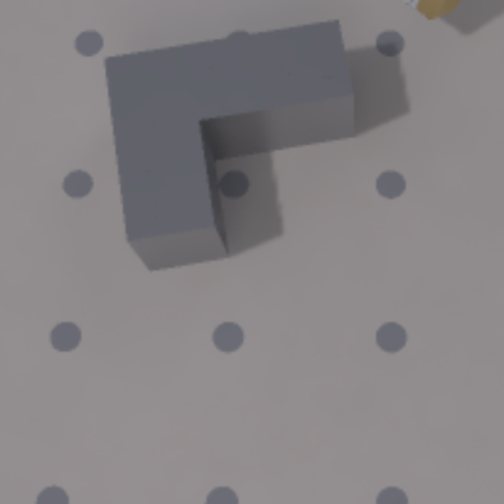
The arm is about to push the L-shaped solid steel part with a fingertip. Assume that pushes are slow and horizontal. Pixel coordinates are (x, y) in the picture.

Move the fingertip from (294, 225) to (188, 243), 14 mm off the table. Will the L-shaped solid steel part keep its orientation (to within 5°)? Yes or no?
No

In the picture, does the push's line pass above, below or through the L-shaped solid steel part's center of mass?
Below it

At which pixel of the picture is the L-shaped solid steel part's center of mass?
(215, 130)

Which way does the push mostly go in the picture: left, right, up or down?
left
